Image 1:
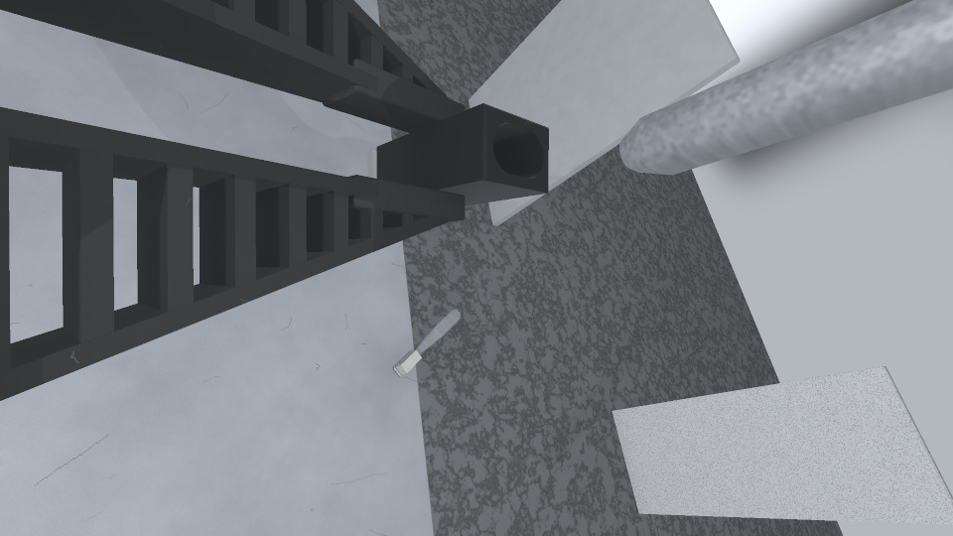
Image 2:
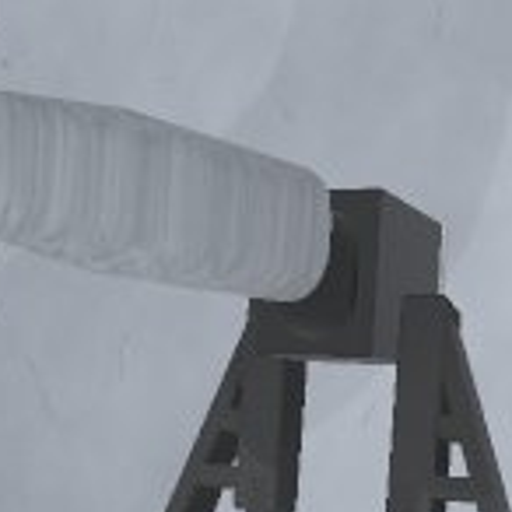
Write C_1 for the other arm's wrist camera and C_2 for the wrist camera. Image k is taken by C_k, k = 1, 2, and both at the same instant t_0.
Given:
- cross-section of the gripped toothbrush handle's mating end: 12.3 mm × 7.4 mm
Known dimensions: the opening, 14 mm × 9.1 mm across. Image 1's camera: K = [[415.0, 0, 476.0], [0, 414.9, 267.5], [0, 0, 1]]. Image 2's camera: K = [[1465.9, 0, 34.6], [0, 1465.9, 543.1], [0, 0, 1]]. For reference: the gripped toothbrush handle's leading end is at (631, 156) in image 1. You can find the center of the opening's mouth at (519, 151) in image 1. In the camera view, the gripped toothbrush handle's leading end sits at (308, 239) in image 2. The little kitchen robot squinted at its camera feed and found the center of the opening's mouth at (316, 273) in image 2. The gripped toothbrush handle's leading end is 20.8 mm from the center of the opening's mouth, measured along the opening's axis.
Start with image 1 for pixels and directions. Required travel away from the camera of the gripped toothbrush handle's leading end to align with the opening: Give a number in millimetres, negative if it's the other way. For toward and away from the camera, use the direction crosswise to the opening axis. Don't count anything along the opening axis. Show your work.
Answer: Image 1: leading end at (631, 156), opening at (519, 151)
Image 2: leading end at (308, 239), opening at (316, 273)
Let g be the gap along the axis, d the offset away from image 1's camera, and s the offset downward in image 1
s ≈ 4.8 mm
In image 1 it looks 16.0 mm out along the axis: 0.77 g + 0.63 d - 0.02 s = 16.0
In image 2 it looks -2.8 mm across the axis (down is positive): -0.82 d - 0.57 s = -2.8
Solving: g = 20.8 mm, d = 0.1 mm
Answer: -0.1
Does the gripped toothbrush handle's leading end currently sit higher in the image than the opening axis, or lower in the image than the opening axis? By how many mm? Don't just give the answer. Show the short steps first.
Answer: Leading end at (631, 156), opening at (519, 151)
Gap along the axis ≈ 20.8 mm
Pushed straight in, it lands at (525, 177)
Its miss has a component of 26.8 px down in the image
Scale that way ≈ 5.54 px/mm
Offset = 26.8 / 5.54 = 4.8 mm
Answer: 4.8 mm lower
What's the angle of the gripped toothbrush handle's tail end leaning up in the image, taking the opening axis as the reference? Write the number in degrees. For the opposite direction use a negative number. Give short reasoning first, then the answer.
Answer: Leading end at (631, 156)
20 mm back along its center line: (797, 96)
If it were straight, that would be at (799, 123)
The difference has a component of 27.0 px up in the image
At about 9.05 px/mm, that's 27.0 / 9.05 = 3.0 mm
Its tail end leans asin(3.0 / 20) = 9° that way, so its leading end points down in the image
Answer: +9
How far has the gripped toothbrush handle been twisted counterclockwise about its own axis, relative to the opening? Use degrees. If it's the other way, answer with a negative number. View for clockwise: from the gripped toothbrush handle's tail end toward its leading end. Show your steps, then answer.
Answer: Across its leading end, its midline runs from (630, 142) to (633, 170)
Matched to the opening, that would run from (629, 142) to (634, 170)
So it's rolled about 2° clockwise
Answer: -2
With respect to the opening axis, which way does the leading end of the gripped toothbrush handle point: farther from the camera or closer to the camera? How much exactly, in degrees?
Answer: 3° closer
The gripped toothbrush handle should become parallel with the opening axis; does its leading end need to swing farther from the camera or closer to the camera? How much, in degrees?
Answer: 3° farther
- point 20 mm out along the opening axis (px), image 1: (622, 124)
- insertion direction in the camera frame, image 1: [-0.68, -0.01, 0.73]
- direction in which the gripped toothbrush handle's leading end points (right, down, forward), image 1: [-0.67, 0.15, 0.72]
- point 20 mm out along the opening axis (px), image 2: (263, 256)
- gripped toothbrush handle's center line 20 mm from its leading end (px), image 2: (209, 215)
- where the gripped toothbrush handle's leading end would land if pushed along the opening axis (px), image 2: (359, 258)
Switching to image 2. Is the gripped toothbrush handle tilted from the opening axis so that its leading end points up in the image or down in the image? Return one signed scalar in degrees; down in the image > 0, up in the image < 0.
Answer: 0
